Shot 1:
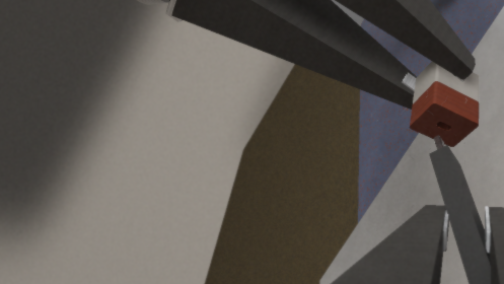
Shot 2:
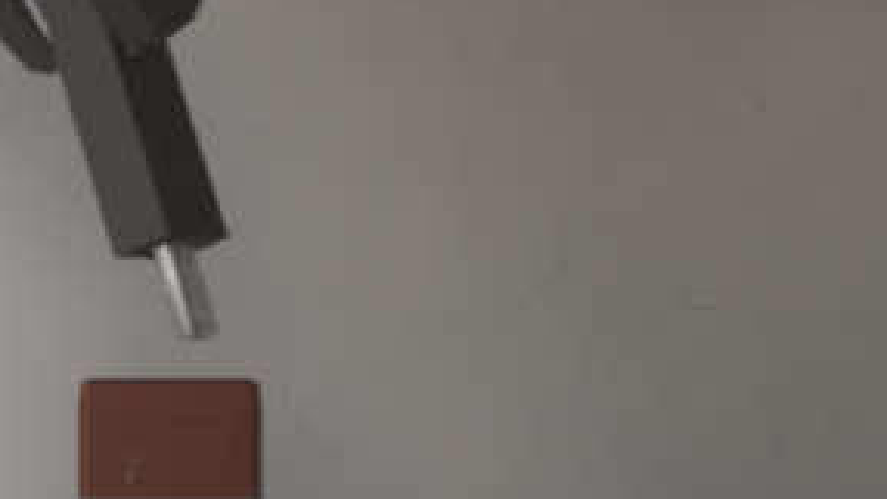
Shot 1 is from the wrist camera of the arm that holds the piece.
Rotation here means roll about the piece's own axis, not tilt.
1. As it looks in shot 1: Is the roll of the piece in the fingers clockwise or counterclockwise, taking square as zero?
Counterclockwise
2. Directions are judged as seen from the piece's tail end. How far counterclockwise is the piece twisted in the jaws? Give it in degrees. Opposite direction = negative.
+23.1
